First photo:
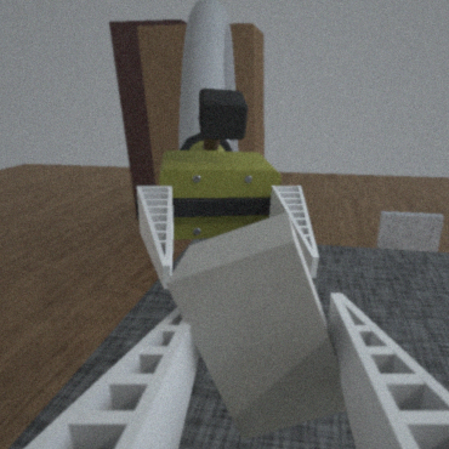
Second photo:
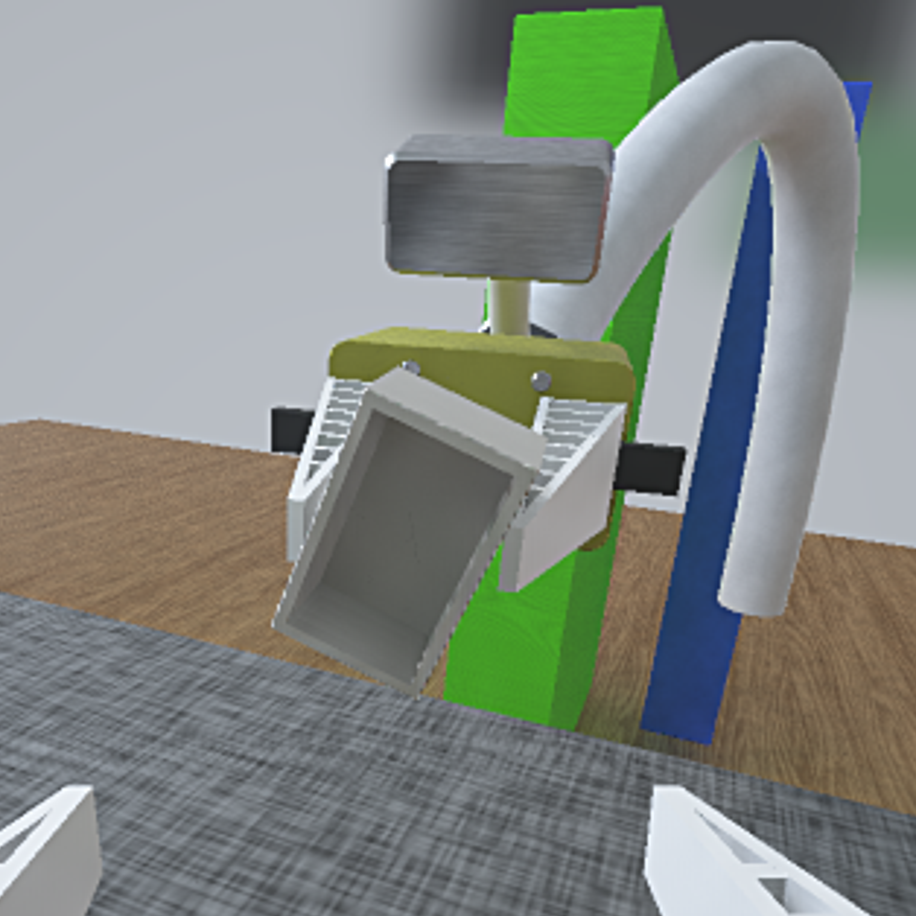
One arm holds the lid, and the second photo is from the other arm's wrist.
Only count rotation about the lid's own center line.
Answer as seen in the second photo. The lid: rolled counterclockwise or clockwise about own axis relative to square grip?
clockwise
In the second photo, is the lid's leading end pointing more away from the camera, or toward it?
toward
